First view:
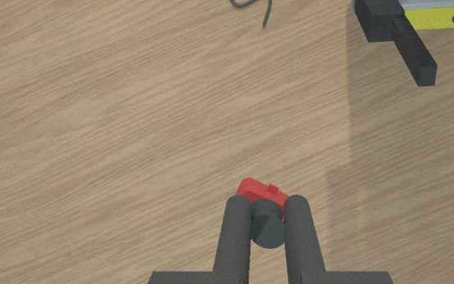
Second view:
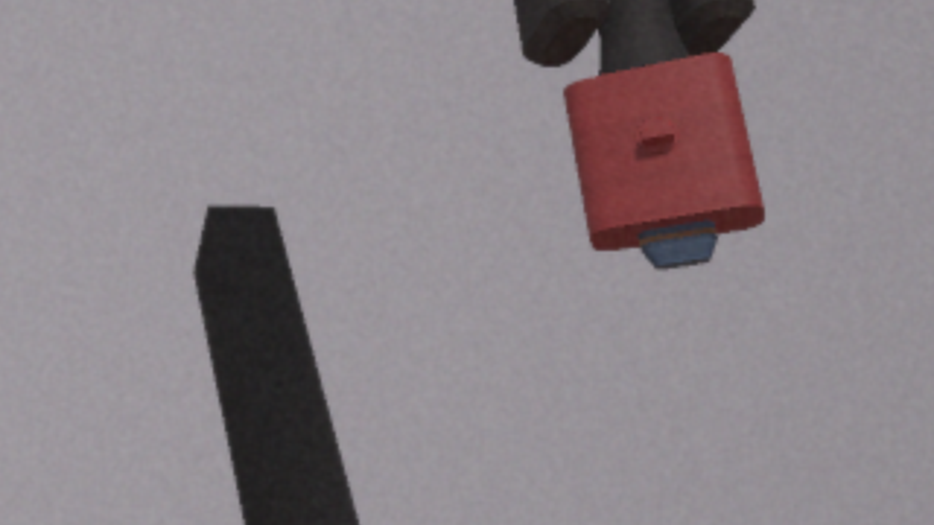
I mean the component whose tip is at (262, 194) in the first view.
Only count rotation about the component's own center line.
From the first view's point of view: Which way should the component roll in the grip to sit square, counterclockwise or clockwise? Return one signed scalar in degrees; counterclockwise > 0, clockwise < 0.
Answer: +26

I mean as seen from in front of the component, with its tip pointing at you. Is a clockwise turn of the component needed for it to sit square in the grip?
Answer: Yes
